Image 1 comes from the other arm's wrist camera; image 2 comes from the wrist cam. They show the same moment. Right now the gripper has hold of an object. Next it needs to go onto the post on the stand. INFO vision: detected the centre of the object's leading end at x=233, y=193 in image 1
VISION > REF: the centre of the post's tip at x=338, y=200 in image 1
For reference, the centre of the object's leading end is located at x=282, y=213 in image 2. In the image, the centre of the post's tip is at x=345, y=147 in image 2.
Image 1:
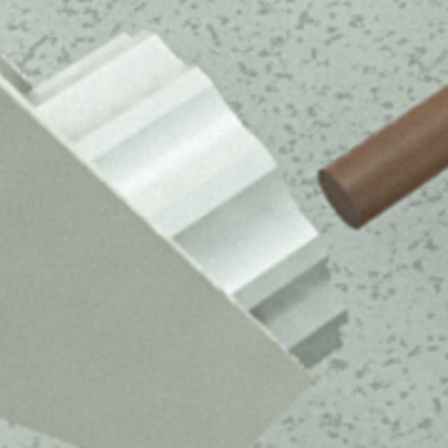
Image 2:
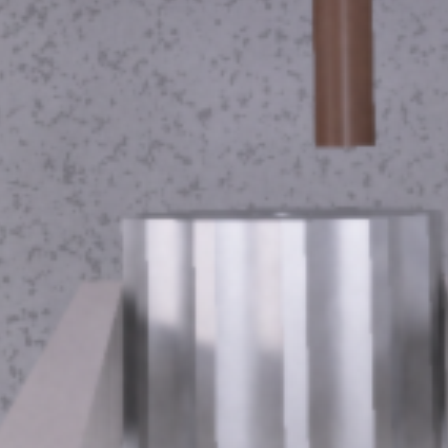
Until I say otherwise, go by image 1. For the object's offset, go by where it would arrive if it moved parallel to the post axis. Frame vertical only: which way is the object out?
Toward the top
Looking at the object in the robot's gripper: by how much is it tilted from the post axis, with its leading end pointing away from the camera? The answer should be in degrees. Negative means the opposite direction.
0.0
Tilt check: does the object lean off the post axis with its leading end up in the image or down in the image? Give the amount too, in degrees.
0.0 degrees
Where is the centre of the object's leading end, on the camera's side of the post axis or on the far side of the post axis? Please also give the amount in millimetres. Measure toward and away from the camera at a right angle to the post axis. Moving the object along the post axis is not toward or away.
3 mm to the far side
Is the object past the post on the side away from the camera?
Yes
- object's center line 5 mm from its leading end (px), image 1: x=180, y=229
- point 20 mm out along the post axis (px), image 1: x=123, y=346
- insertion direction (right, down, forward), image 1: [0.76, -0.59, 0.29]
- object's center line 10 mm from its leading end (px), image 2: x=284, y=328
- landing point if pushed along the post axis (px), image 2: x=281, y=148
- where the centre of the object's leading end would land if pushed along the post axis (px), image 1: x=293, y=154
